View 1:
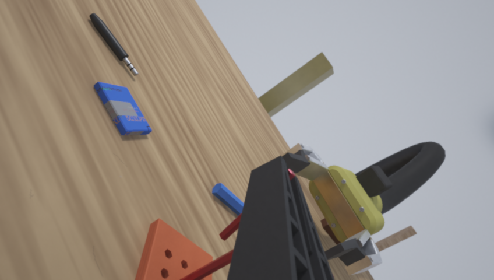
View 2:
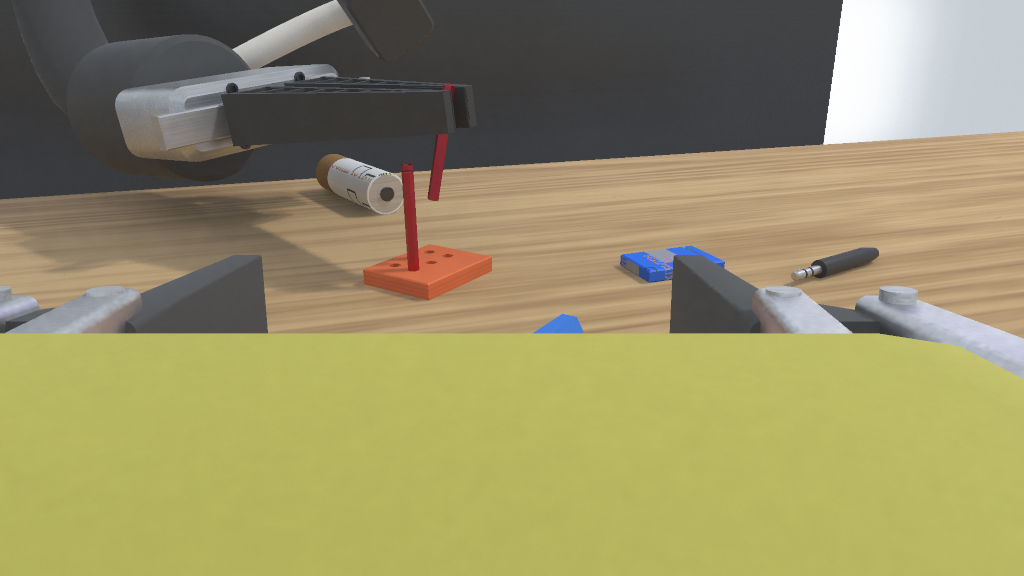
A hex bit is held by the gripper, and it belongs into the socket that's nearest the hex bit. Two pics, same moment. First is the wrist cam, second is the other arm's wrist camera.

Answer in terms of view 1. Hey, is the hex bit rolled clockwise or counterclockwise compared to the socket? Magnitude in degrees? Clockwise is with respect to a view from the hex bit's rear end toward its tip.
Unclear from this view: probably between 26° clockwise and 12° counterclockwise. I'd look again from closer, or from another side.
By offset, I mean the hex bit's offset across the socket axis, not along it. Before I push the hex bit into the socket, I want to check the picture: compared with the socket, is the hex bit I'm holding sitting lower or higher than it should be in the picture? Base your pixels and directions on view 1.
higher
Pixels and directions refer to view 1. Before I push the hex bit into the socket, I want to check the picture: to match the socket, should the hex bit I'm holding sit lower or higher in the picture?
lower
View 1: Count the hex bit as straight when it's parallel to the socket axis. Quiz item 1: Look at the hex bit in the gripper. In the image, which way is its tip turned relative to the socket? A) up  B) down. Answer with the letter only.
B
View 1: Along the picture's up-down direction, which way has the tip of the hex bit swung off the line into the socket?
Downward
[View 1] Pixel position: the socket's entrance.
[184, 264]
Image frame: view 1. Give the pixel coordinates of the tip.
[222, 237]
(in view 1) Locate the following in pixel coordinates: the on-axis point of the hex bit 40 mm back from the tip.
[290, 173]
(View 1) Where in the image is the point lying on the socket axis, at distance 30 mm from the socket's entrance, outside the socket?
[237, 233]
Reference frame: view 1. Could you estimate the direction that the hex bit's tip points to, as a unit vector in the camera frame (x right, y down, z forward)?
[-0.69, 0.69, 0.22]
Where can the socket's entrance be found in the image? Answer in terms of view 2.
[431, 262]
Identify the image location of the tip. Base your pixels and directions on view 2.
[432, 199]
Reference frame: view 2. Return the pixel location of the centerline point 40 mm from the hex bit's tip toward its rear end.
[448, 87]
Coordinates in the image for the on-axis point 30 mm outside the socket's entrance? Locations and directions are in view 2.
[426, 182]
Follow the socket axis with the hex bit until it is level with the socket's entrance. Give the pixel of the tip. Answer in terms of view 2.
[436, 261]
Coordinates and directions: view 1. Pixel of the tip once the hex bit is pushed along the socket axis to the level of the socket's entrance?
[181, 261]
